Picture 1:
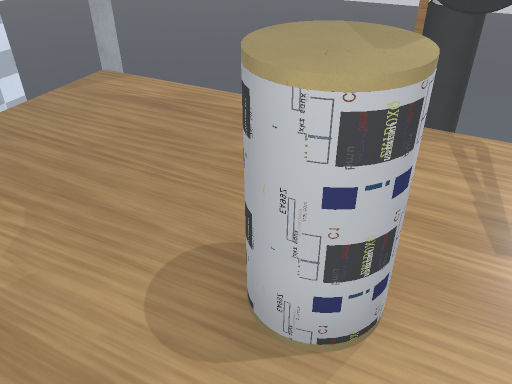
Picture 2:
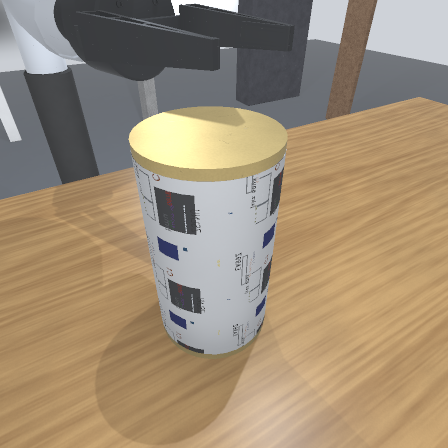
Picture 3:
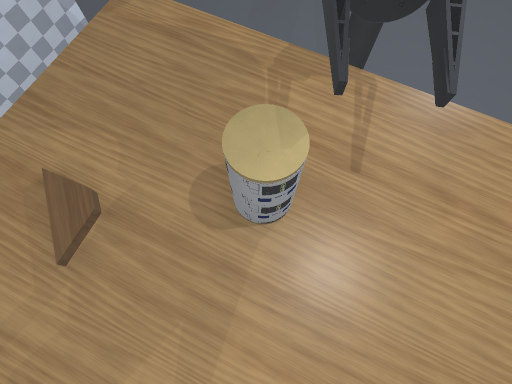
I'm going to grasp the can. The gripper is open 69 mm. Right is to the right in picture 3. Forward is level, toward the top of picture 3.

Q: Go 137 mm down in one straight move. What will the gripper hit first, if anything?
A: The table
